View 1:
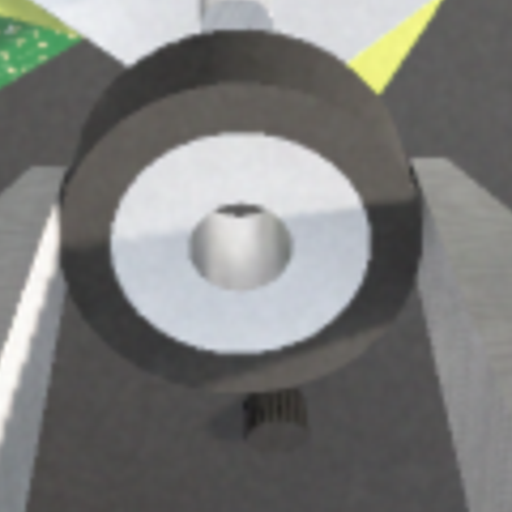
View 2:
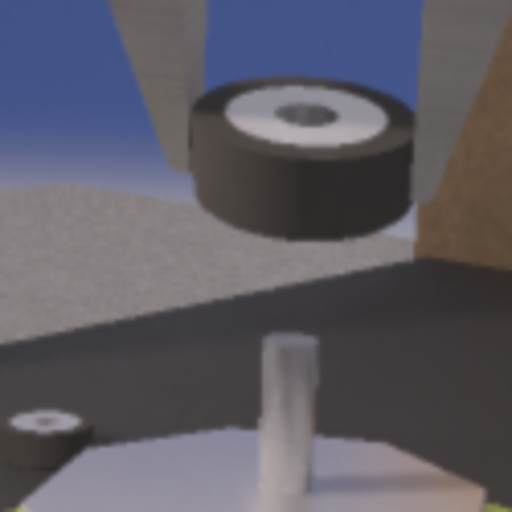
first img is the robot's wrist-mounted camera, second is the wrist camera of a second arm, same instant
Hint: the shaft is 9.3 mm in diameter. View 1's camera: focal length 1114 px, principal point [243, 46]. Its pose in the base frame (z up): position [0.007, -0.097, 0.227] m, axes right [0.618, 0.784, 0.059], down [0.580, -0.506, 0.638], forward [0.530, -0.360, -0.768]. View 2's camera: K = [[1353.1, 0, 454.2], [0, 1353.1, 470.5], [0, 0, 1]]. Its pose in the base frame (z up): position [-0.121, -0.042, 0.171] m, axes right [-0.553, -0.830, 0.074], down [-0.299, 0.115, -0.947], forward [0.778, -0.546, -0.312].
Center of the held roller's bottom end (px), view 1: [239, 176]
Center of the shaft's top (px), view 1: [236, 26]
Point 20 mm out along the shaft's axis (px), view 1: [246, 138]
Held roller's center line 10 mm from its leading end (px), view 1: [240, 226]
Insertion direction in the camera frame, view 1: [-0.06, -0.64, 0.77]
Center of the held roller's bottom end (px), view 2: [304, 196]
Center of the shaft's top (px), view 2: [290, 339]
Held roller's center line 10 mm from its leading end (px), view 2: [306, 138]
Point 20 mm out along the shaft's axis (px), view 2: [295, 221]
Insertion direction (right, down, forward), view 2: [-0.07, 0.95, 0.31]
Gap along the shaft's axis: 24 mm
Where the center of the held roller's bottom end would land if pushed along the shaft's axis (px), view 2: [299, 337]
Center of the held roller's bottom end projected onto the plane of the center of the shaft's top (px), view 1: [228, 39]
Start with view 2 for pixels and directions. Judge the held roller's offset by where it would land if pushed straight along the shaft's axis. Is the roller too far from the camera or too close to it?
Too far from the camera, by 2 mm.
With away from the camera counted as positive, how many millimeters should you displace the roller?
-2 mm
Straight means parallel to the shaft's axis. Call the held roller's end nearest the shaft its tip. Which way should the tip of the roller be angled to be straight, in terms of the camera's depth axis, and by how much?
Toward the camera, 17°
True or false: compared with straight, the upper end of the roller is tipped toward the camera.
True
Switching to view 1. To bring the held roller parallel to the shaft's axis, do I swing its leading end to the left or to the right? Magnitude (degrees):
2° left
